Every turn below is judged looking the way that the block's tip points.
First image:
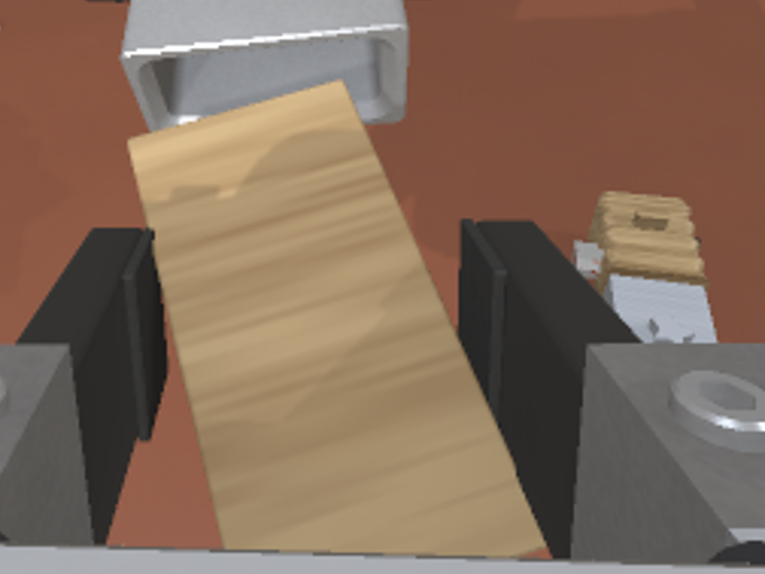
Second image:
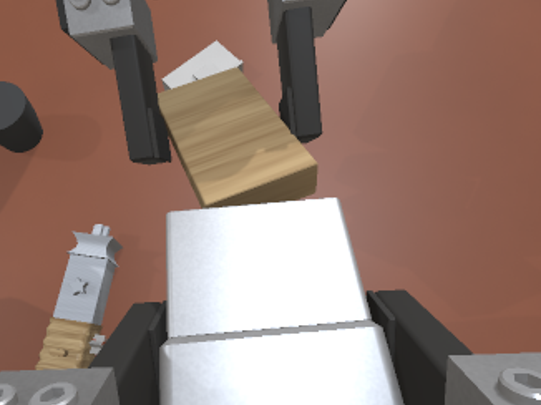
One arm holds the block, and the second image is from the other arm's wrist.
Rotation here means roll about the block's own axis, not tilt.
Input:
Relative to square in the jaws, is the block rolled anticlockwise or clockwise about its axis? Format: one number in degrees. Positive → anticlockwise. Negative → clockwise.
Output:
-1.6
